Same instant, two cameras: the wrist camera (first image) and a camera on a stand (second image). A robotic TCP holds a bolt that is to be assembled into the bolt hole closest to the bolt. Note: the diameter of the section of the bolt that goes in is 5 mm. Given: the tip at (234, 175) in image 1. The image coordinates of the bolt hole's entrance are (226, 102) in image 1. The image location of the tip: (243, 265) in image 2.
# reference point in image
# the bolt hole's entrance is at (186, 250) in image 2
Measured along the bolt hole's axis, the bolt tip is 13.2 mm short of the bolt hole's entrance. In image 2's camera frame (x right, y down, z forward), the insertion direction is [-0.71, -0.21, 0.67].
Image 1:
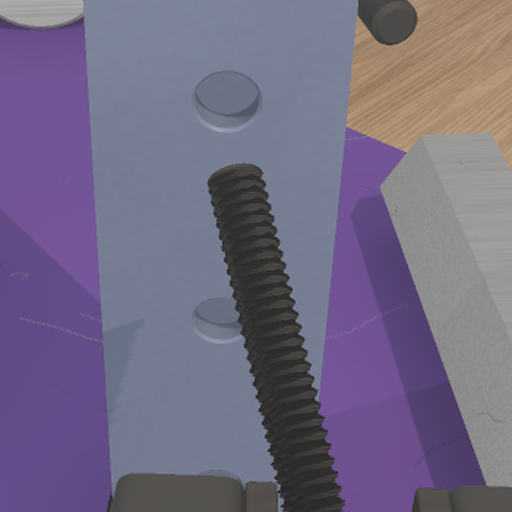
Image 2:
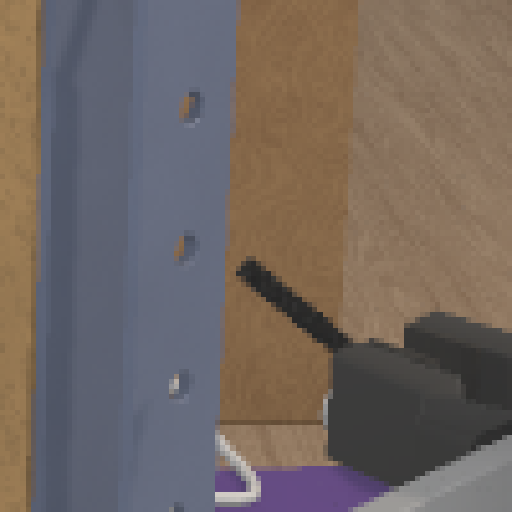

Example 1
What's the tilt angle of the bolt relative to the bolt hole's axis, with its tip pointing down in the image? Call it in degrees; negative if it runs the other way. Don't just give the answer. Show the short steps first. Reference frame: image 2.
Tip at (243, 265)
20 mm back along its center line: (327, 334)
If it were straight, that would be at (328, 294)
The difference has a component of 38.8 px down in the image
At about 5.56 px/mm, that's 38.8 / 5.56 = 7.0 mm
Its rear end leans asin(7.0 / 20) = 20° that way, so its tip points up in the image
=> -20
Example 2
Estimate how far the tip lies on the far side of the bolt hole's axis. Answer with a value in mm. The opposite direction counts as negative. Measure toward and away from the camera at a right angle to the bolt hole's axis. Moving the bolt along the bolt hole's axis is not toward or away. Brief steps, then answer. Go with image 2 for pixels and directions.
Image 2: tip at (243, 265), bolt hole at (186, 250)
Image 1: tip at (234, 175), bolt hole at (226, 102)
Let g be the gap along the axis, d the offset away from image 2's camera, and s the offset downward in image 2
s ≈ -0.6 mm
In image 2 it looks 10.7 mm out along the axis: 0.79 g + 0.62 d = 10.7
In image 1 it looks 0.7 mm across the axis (right is positive): 0.91 d - 0.43 s = 0.7
Solving: g = 13.2 mm, d = 0.5 mm
=> 0.5
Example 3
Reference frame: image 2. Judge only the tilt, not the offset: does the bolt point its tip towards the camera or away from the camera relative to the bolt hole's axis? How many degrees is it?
Towards, 26°
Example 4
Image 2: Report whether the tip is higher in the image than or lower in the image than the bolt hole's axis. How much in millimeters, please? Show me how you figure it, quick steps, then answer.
Tip at (243, 265), bolt hole at (186, 250)
Gap along the axis ≈ 13.2 mm
Pushed straight in, it lands at (189, 247)
Its miss has a component of 3.2 px up in the image
Scale that way ≈ 5.35 px/mm
Offset = 3.2 / 5.35 = 0.6 mm
=> Higher, 0.6 mm
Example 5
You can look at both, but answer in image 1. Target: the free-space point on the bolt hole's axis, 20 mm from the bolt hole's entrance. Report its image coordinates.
(224, 225)
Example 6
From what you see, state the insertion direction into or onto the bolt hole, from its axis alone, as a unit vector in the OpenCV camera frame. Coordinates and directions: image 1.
[0.07, -0.59, 0.80]
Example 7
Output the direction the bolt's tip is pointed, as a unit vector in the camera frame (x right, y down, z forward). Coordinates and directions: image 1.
[-0.18, -0.90, 0.40]
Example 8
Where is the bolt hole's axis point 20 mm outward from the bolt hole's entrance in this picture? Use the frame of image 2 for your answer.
(269, 277)
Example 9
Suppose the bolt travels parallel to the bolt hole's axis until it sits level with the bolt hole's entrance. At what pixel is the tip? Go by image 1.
(234, 99)
